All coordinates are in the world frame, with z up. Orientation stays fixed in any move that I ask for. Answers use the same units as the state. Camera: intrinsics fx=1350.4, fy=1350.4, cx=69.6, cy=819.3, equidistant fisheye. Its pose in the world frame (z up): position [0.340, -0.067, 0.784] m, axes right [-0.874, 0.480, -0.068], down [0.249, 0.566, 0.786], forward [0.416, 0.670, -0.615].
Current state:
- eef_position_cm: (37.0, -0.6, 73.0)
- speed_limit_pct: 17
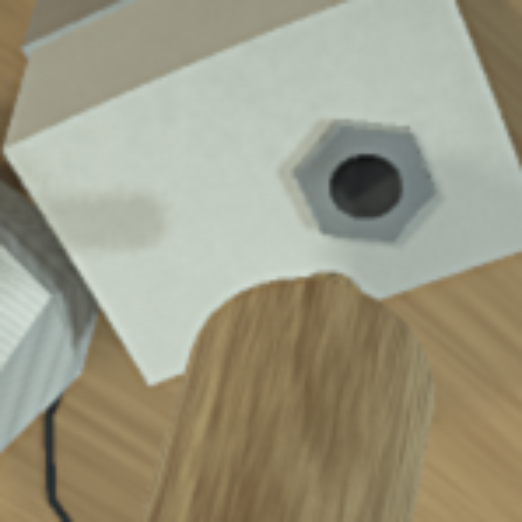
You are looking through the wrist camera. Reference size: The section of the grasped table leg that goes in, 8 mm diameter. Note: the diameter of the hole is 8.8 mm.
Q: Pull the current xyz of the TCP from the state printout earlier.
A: (37.0, -0.6, 73.0)
